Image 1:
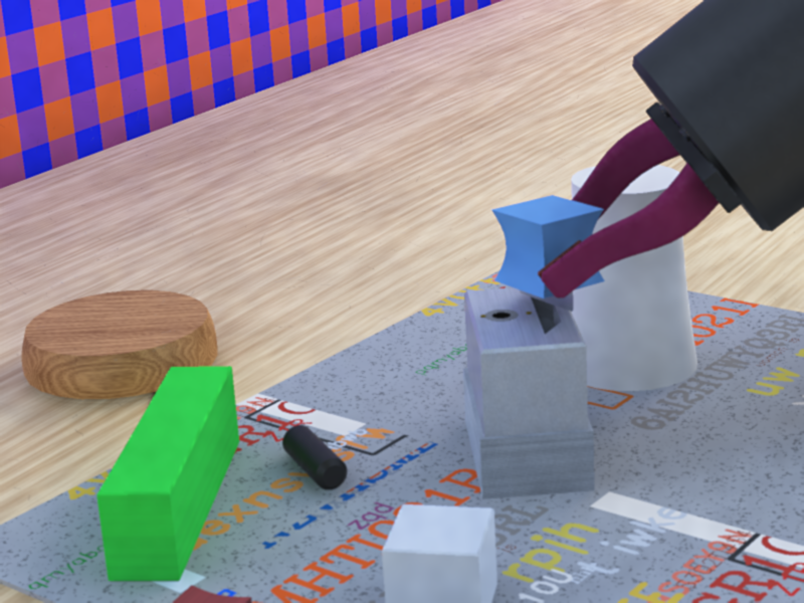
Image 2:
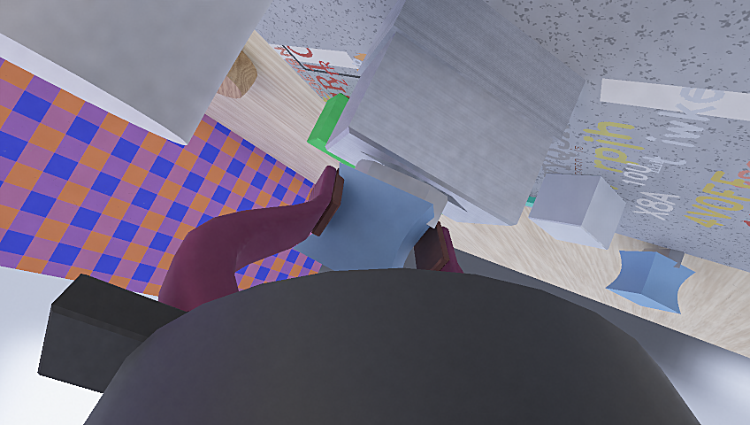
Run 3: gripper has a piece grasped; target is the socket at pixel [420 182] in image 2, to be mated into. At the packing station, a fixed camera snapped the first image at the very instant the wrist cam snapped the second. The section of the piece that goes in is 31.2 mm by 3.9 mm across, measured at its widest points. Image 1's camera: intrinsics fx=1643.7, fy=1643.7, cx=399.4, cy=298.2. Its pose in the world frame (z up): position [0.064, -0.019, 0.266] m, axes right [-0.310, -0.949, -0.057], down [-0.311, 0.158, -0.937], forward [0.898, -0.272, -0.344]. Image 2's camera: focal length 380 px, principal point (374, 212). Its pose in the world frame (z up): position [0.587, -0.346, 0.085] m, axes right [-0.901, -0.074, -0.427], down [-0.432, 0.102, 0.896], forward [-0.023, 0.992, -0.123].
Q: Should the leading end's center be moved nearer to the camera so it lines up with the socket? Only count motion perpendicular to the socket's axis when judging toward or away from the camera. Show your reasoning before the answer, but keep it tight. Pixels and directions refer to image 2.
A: Image 2: leading end at (402, 175), socket at (420, 182)
Image 1: leading end at (549, 301), socket at (546, 312)
Let g be the gap along the axis, d the offset away from image 2's camera, and s the offset to the right in image 2
s ≈ -6.0 mm
In image 2 it looks 0.3 mm out along the axis: 0.97 g + 0.24 d + 0.01 s = 0.3
In image 1 it looks 1.2 mm across the axis (right is positive): -0.9 d + 0.45 s = 1.2
Solving: g = 1.4 mm, d = -4.3 mm
So: no

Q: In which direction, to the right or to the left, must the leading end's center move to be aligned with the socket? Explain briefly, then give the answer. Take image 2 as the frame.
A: Leading end at (402, 175), socket at (420, 182)
Gap along the axis ≈ 1.4 mm
Pushed straight in, it lands at (404, 170)
Its miss has a component of 19.3 px to the left
Scale that way ≈ 3.22 px/mm
Offset = 19.3 / 3.22 = 6.0 mm
So: right

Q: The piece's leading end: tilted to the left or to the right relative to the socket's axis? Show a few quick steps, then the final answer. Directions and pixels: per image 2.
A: Leading end at (402, 175)
30 mm back along its center line: (357, 263)
If it were straight, that would be at (360, 264)
The difference has a component of 3.5 px to the left
At about 3.38 px/mm, that's 3.5 / 3.38 = 1.0 mm
Its back end leans asin(1.0 / 30) = 2° that way, so its leading end points to the right
So: right

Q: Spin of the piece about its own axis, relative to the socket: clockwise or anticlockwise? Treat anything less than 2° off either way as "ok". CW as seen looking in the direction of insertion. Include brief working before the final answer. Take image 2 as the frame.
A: Across its leading end, its midline runs from (362, 157) to (445, 193)
Matched to the socket, that would run from (363, 150) to (439, 197)
So it's rolled about 31° anticlockwise
So: anticlockwise

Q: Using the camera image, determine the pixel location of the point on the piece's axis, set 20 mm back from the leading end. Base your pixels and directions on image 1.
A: (548, 248)

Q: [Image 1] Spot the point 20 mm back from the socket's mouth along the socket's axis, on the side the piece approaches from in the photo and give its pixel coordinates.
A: (545, 259)

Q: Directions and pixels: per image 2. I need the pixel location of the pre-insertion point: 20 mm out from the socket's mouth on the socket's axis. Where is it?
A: (394, 239)

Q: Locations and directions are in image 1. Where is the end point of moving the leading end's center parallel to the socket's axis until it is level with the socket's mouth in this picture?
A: (549, 304)
